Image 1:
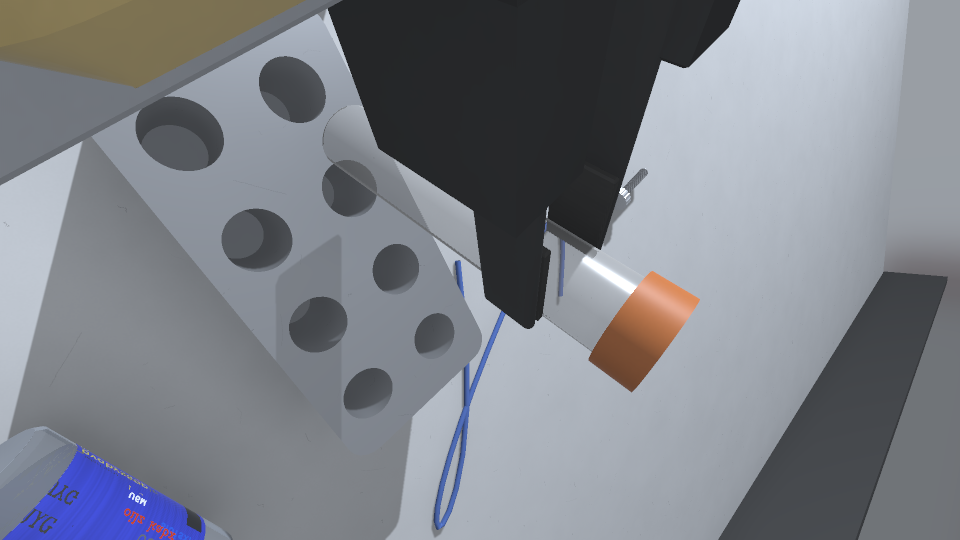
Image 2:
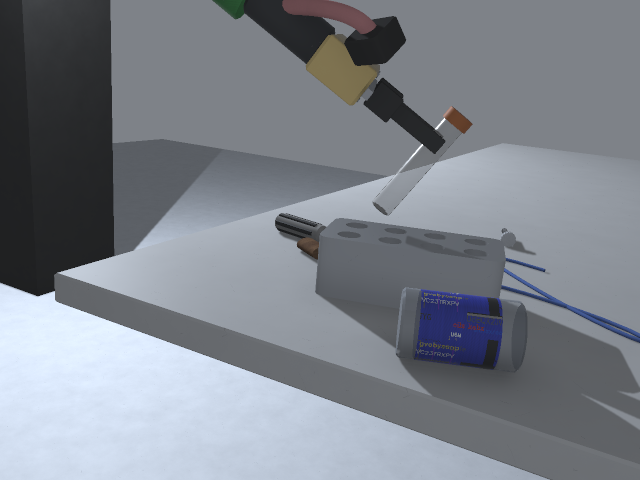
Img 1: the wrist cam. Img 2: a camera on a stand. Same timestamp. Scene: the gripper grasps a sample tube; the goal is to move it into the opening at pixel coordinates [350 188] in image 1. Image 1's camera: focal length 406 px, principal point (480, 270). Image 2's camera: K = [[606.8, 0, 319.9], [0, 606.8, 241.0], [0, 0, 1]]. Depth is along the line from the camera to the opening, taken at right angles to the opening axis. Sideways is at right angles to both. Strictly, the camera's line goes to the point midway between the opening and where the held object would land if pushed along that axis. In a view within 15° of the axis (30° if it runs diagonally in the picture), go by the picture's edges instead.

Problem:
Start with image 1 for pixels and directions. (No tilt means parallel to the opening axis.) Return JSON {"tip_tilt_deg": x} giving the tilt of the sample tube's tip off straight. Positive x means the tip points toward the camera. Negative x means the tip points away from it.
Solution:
{"tip_tilt_deg": 10}

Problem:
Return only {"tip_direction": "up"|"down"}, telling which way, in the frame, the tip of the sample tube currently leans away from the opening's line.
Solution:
{"tip_direction": "up"}

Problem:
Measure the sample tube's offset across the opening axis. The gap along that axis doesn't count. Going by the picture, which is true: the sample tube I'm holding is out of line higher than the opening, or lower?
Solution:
higher

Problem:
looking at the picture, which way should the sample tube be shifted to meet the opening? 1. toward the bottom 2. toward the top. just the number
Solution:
1

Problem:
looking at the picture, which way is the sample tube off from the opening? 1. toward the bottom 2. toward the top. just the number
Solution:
2

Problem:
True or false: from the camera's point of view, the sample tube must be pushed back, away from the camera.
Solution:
True

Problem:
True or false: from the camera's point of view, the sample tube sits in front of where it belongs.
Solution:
True
